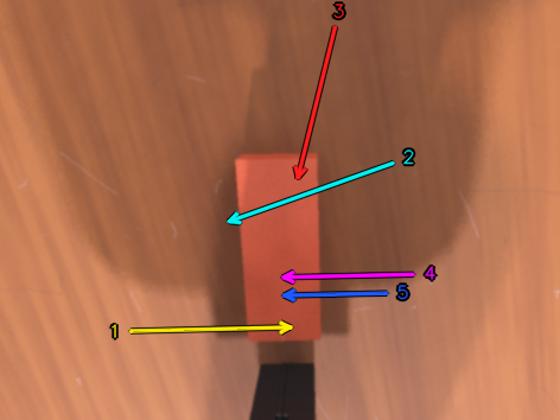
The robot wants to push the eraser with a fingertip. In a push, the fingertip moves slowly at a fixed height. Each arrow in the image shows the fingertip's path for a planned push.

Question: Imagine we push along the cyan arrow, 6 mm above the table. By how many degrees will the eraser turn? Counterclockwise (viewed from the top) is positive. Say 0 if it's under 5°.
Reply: 54

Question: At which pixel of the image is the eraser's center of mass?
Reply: (282, 248)

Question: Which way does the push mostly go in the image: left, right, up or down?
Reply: left

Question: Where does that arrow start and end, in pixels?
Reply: From (392, 163) to (229, 221)
